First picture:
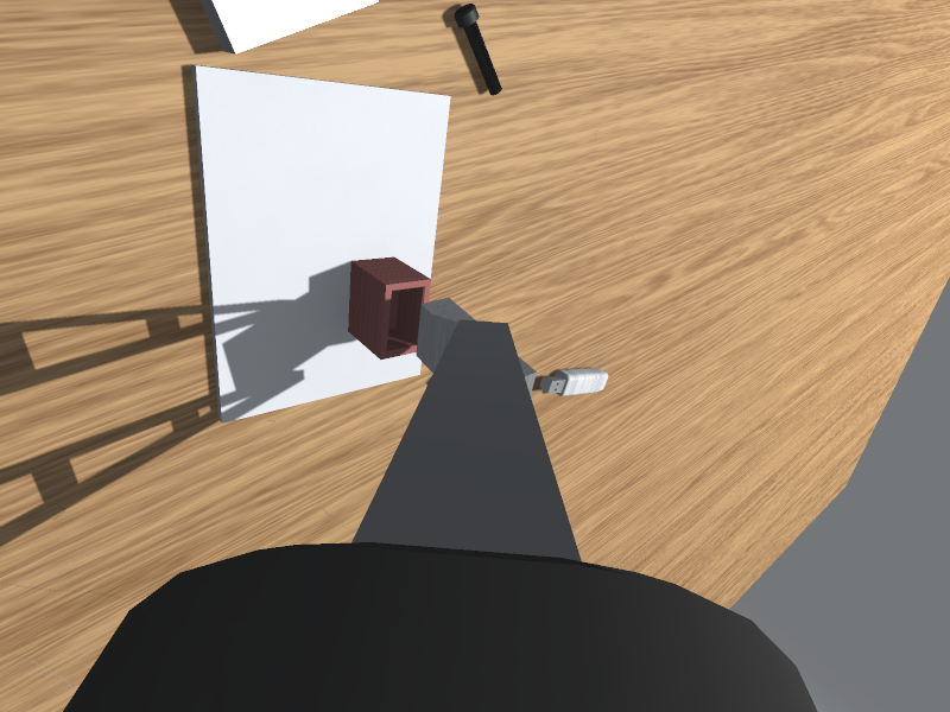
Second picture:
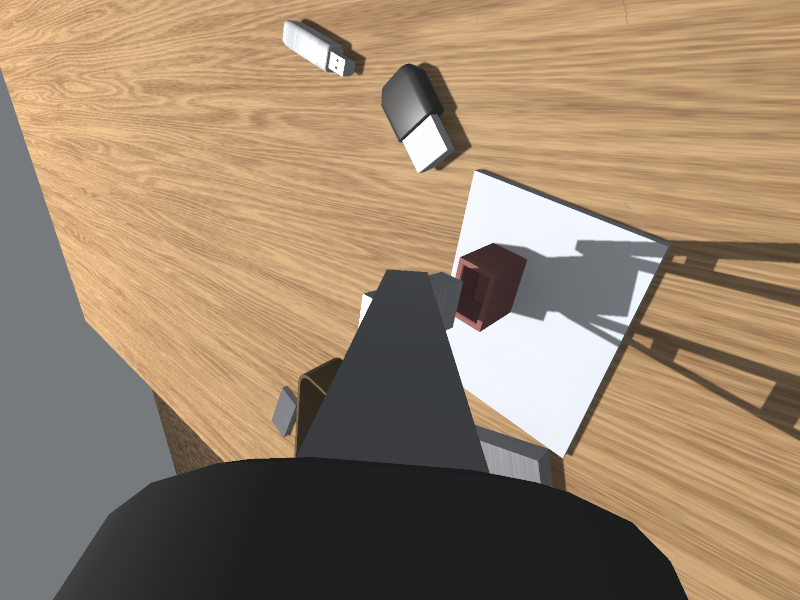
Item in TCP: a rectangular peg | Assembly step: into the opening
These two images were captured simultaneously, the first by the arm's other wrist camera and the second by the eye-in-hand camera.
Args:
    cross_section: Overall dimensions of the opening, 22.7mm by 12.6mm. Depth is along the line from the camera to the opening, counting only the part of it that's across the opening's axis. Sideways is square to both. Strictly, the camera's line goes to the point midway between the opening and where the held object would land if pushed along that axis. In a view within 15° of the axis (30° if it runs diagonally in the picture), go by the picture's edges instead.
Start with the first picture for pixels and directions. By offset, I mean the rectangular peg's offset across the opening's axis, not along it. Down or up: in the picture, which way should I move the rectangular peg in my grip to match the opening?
down
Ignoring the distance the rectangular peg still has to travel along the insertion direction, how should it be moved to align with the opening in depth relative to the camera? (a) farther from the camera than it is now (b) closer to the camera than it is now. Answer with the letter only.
b
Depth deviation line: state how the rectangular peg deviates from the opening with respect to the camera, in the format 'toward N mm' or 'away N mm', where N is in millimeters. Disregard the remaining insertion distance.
away 3 mm
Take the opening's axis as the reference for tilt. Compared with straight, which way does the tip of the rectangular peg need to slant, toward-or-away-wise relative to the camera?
Away from the camera
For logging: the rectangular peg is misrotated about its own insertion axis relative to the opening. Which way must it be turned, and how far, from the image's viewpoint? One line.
clockwise 5 degrees
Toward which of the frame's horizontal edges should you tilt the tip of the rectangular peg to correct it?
Toward the bottom edge
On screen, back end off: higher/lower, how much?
Lower, 6°
